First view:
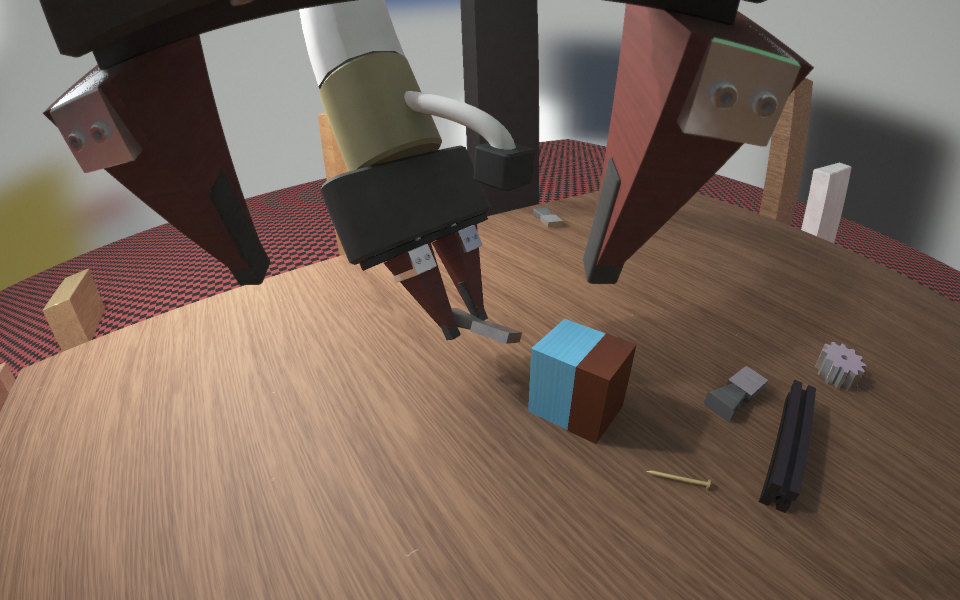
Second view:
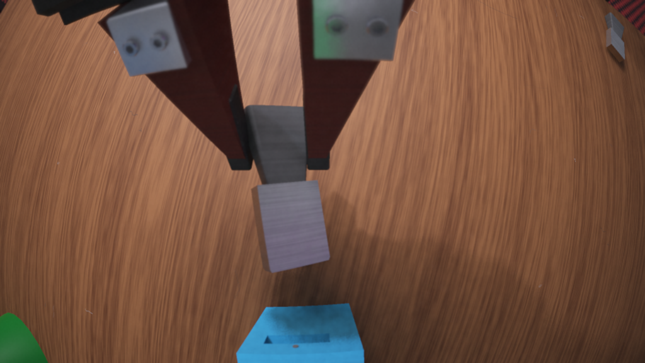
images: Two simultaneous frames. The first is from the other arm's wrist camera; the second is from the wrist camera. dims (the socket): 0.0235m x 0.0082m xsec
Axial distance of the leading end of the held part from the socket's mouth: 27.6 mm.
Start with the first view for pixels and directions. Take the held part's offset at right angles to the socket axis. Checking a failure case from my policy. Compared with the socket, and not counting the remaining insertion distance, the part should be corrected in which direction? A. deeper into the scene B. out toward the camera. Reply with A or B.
B
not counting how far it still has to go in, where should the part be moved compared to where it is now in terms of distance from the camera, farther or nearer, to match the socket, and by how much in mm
nearer, 3.3 mm
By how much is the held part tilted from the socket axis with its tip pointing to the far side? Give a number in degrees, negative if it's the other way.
4
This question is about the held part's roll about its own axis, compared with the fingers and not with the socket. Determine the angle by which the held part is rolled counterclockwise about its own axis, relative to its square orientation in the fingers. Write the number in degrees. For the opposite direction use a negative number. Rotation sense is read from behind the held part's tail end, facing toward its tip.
30
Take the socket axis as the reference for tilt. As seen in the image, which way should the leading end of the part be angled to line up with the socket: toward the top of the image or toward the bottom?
bottom
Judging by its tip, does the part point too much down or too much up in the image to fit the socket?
up
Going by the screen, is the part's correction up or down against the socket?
The correction is up on the screen.
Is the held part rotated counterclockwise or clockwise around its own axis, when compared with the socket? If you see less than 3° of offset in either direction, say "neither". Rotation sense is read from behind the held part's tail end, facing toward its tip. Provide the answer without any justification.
Counterclockwise
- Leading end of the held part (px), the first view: (514, 337)
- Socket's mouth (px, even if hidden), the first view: (546, 349)
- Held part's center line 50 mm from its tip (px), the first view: (457, 318)
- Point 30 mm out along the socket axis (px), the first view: (510, 334)
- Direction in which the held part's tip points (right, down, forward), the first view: [0.83, 0.26, -0.49]
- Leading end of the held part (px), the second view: (297, 265)
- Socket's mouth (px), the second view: (297, 339)
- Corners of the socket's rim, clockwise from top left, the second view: (267, 335), (329, 333), (329, 342), (263, 343)
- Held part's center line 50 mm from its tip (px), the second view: (277, 130)
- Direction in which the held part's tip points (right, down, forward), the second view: [0.16, 0.98, -0.12]
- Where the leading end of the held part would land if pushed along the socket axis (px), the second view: (303, 335)
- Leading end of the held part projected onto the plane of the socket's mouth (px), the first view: (547, 351)
